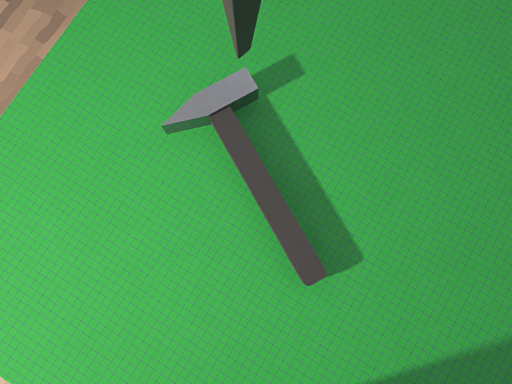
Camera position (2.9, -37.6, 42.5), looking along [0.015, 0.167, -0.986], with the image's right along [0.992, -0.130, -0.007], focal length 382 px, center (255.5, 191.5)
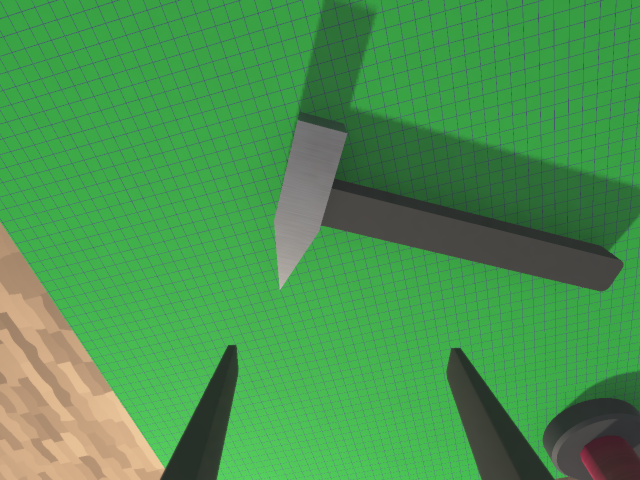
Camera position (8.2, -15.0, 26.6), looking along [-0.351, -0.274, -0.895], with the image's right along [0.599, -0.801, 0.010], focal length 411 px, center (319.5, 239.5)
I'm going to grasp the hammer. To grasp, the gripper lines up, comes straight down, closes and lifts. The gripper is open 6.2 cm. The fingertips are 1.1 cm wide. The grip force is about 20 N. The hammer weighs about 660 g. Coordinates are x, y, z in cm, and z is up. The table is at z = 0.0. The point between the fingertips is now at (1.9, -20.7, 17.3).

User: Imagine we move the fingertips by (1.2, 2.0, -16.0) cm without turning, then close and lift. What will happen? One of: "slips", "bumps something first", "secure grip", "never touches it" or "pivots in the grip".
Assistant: pivots in the grip
